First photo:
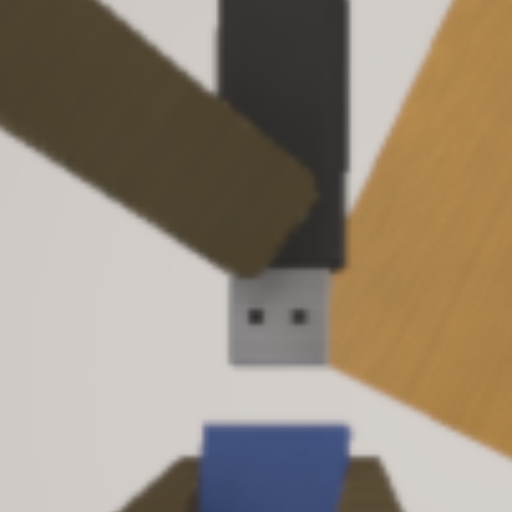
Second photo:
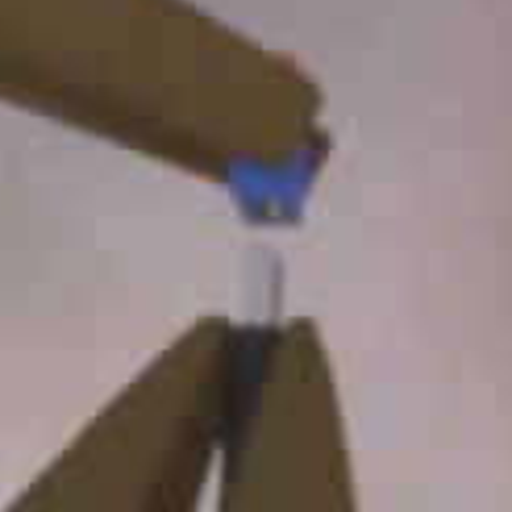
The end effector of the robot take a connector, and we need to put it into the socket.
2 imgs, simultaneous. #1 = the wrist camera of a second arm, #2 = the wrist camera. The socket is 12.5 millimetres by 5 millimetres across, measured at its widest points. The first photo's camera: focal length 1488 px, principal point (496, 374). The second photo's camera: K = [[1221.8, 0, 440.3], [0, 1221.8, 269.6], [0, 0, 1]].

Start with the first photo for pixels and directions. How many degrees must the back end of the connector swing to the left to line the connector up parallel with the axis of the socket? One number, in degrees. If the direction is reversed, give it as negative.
0

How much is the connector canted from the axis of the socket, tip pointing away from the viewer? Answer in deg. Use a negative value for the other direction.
0

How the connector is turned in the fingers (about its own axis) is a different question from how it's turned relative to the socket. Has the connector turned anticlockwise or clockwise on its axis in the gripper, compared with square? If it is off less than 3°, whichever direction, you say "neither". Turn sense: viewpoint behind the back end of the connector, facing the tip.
neither
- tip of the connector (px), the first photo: (279, 365)
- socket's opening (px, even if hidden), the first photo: (278, 425)
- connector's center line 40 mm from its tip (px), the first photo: (283, 46)
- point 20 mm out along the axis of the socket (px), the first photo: (280, 263)
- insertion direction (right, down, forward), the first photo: [0.00, 1.00, -0.09]
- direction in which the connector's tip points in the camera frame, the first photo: [0.00, 1.00, -0.09]
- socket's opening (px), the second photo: (267, 212)
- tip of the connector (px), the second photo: (265, 257)
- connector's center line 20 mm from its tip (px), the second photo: (258, 385)
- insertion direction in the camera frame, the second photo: [0.02, -0.97, 0.25]
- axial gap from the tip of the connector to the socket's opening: 7 mm
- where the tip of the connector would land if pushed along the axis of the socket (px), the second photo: (267, 212)
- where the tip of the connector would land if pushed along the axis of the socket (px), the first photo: (278, 425)
